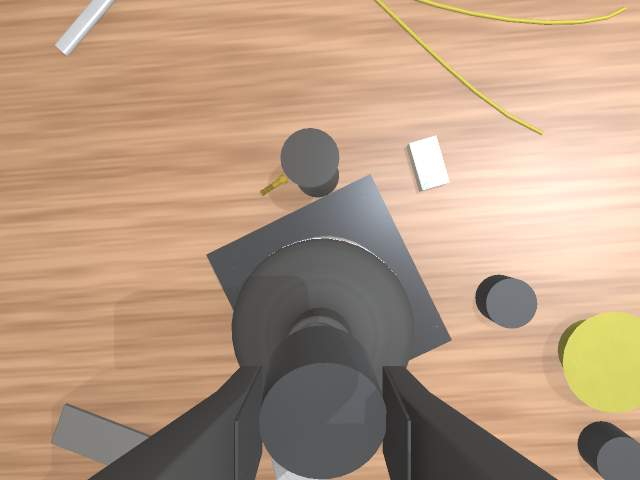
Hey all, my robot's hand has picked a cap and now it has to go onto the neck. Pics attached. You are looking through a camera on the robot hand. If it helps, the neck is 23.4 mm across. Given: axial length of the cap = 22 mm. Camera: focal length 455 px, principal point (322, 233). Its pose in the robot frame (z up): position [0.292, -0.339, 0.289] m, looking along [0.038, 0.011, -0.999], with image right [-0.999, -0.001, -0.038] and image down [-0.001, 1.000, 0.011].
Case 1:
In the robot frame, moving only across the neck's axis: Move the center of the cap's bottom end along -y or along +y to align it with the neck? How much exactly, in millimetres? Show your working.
Move right ≈ -1.5 mm, along [-0.99, 0.15, 0.00]
Move farther from the camera ≈ 0.4 mm, along [0.15, 0.99, 0.00]
y: -1.5 × 0.15 + 0.4 × 0.99 = 0.2 mm
So: 0.2 mm +y

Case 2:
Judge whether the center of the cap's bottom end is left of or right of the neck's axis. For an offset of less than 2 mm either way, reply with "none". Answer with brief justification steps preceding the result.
Leading end at (319, 375), neck at (318, 351)
Gap along the axis ≈ 25.5 mm
Pushed straight on, it lands at (323, 350)
Its miss has a component of 4.5 px right
Scale that way ≈ 3.03 px/mm
Offset = 4.5 / 3.03 = 1.5 mm
So: none

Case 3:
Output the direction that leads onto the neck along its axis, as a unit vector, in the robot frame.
[0.00, 0.00, -1.00]

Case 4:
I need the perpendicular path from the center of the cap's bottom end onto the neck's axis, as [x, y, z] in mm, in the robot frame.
[1.5, 0.2, 0.0]

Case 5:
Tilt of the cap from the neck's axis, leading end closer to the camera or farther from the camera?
Closer

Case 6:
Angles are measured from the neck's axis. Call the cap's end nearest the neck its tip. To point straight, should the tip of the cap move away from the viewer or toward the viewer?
away

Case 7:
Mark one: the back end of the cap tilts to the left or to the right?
right

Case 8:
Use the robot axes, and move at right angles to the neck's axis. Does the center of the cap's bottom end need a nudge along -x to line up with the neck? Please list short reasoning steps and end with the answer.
Move right ≈ -1.5 mm, along [-0.99, 0.15, 0.00]
Move farther from the camera ≈ 0.4 mm, along [0.15, 0.99, 0.00]
x: -1.5 × -0.99 + 0.4 × 0.15 = 1.5 mm
So: No

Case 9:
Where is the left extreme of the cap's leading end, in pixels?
(266, 369)

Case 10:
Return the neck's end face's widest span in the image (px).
68

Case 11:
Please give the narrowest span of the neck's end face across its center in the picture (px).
67

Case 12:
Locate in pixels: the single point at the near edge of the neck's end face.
(323, 317)

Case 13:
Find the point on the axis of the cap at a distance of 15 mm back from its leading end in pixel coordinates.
(322, 406)

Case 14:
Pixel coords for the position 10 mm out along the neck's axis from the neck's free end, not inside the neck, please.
(317, 360)

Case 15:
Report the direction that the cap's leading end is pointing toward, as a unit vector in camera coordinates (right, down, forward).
[-0.04, -0.18, 0.98]

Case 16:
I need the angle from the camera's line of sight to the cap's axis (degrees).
28
